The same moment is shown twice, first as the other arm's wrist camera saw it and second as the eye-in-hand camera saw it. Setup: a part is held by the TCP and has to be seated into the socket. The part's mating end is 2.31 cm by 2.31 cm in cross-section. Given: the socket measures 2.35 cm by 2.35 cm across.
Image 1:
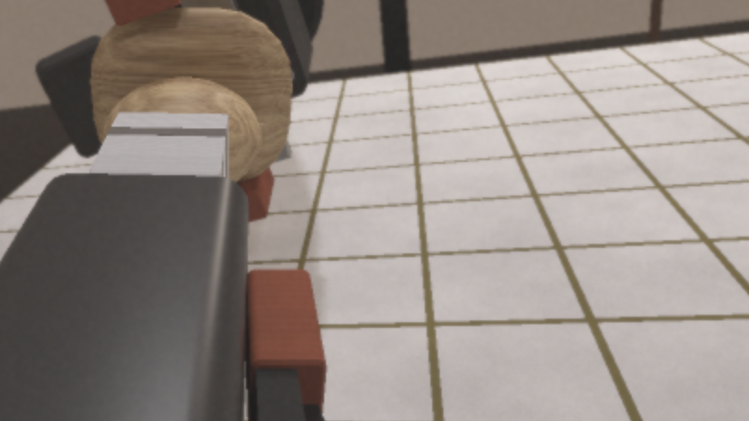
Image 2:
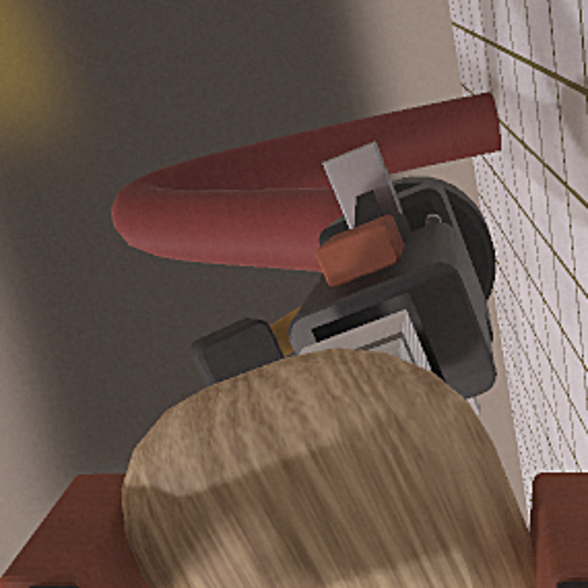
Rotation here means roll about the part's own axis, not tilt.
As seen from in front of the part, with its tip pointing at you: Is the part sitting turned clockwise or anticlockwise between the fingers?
clockwise
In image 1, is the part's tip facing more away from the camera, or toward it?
toward
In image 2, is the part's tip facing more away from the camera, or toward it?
away
